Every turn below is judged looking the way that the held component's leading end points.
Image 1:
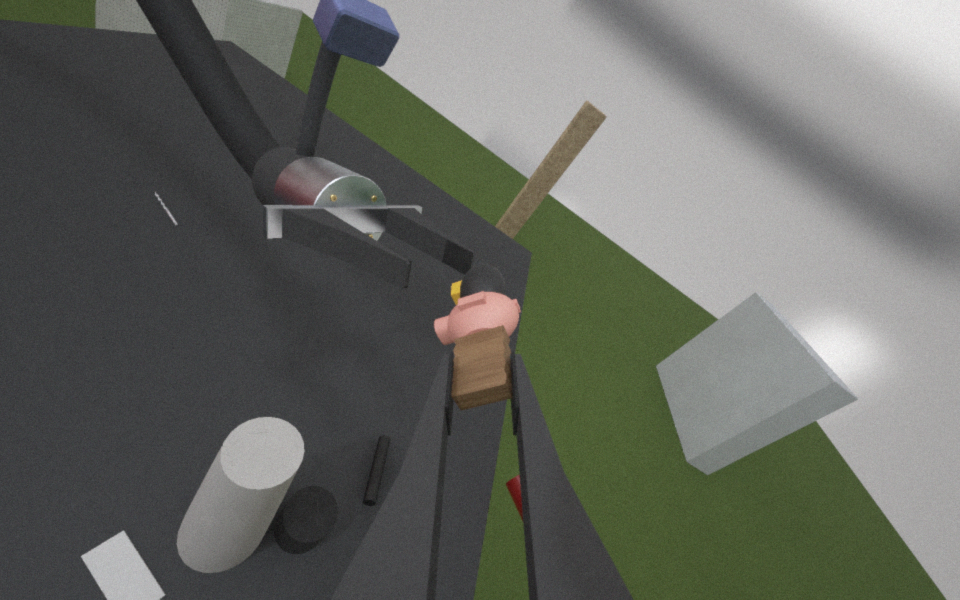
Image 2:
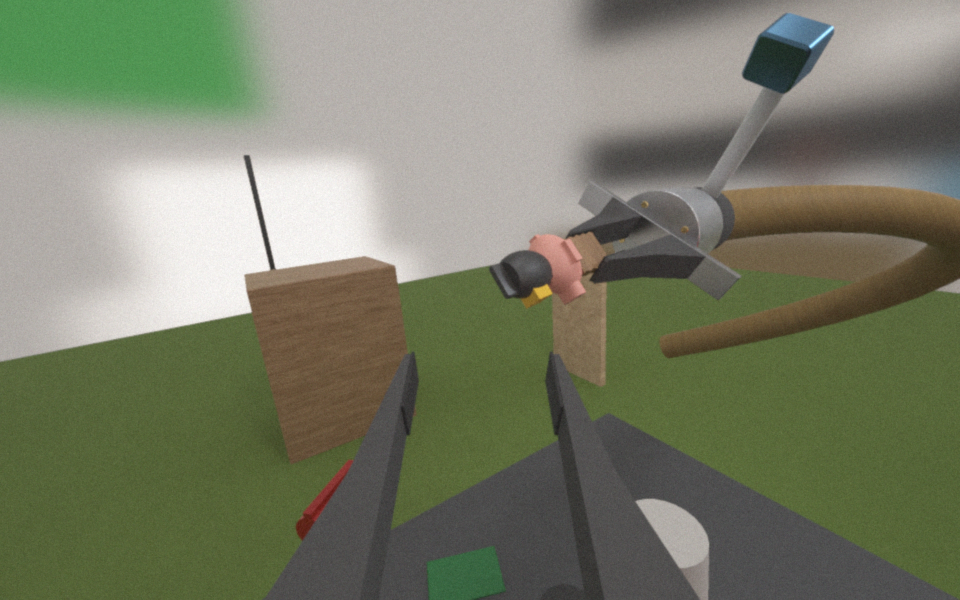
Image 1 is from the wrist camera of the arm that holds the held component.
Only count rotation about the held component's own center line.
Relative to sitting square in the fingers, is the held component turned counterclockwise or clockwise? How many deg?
21.1 deg counterclockwise
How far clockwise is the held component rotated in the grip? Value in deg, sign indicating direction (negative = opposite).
-21.1
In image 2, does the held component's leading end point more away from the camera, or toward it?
toward
